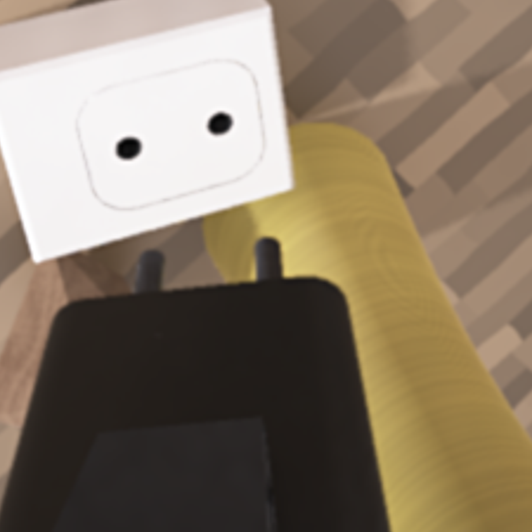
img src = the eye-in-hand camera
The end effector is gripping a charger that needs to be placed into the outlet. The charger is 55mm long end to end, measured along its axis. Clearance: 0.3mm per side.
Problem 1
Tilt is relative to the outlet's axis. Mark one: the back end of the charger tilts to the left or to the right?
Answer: left
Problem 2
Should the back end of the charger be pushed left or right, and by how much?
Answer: Right, 14.1°
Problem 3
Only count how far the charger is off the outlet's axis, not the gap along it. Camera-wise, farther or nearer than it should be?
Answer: Farther
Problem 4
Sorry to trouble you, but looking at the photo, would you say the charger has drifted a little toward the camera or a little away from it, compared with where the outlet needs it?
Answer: away
